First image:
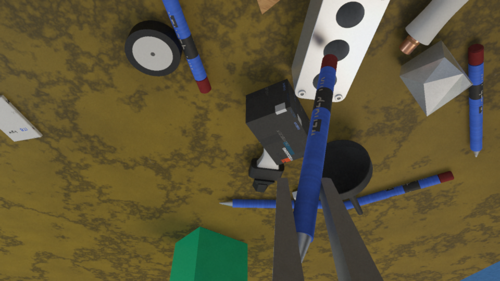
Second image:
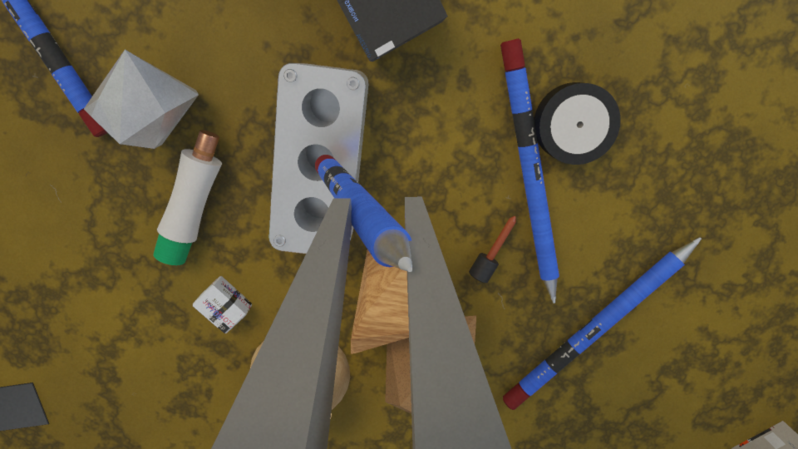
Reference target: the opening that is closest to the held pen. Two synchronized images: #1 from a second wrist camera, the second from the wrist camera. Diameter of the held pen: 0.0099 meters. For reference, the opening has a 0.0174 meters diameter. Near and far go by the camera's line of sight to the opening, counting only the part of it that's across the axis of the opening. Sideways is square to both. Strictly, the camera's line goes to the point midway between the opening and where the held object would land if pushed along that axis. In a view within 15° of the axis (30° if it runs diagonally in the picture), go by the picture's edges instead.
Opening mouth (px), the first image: [336, 51]
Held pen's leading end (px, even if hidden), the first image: [330, 59]
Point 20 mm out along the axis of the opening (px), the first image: [341, 69]
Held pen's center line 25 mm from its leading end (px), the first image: [326, 83]
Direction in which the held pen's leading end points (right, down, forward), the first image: [0.25, -0.73, 0.64]
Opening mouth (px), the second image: [316, 162]
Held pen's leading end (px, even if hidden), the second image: [325, 165]
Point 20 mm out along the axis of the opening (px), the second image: [309, 170]
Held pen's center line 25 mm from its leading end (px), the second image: [333, 174]
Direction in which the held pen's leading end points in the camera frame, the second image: [-0.25, -0.25, 0.93]
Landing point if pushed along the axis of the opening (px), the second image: [328, 161]
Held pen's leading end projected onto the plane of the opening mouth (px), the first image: [327, 51]
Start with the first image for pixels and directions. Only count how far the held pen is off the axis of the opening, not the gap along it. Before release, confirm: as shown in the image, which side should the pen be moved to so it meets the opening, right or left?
Right
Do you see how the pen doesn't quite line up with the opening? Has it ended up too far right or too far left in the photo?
It's ended up too far left.
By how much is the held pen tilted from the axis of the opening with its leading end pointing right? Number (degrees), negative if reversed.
13
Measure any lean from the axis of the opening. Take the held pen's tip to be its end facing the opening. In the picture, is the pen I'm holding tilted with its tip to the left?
No
